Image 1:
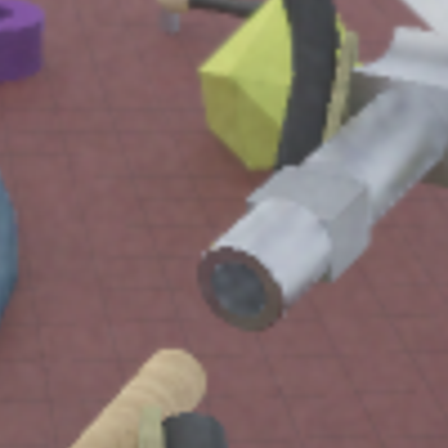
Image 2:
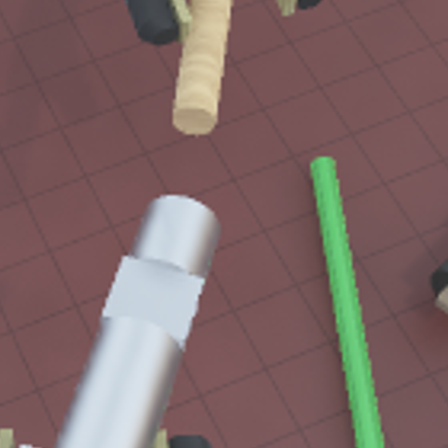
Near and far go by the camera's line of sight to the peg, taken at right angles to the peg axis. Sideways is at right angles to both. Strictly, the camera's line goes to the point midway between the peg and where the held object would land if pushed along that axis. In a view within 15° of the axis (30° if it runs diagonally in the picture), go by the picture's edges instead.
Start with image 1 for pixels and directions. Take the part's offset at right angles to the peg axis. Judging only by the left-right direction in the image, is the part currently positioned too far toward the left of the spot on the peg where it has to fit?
Yes
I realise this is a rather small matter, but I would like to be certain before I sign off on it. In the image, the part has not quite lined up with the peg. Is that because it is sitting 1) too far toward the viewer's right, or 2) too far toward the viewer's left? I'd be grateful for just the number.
2
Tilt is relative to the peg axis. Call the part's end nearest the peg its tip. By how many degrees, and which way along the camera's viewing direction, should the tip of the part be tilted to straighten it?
10.2° toward the camera
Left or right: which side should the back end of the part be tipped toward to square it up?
Left
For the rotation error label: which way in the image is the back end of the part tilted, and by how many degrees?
Right, 3.8°
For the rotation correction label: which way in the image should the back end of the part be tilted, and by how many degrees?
Left, 3.8°
